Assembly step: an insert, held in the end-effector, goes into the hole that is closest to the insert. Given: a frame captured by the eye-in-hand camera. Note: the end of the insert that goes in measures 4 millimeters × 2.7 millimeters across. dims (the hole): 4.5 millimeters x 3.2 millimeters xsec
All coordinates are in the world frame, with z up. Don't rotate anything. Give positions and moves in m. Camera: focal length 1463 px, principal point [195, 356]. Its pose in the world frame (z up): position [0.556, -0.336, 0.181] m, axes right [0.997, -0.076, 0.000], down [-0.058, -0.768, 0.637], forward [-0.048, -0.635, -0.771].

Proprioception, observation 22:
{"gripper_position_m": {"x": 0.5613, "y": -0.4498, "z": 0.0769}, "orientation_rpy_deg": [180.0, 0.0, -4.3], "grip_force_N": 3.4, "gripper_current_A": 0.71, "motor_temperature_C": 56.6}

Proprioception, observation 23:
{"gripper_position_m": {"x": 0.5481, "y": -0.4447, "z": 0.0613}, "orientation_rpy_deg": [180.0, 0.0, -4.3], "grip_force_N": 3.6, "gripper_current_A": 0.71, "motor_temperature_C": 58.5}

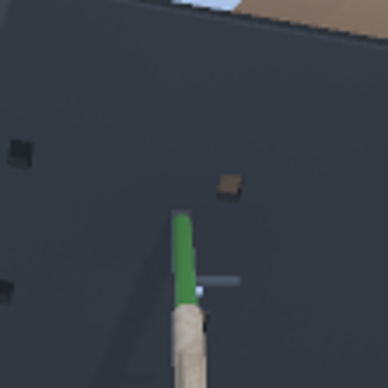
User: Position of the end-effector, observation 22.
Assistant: {"x": 0.5613, "y": -0.4498, "z": 0.0769}
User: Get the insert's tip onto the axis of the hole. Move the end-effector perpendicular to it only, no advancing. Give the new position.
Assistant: {"x": 0.5554, "y": -0.4406, "z": 0.0613}
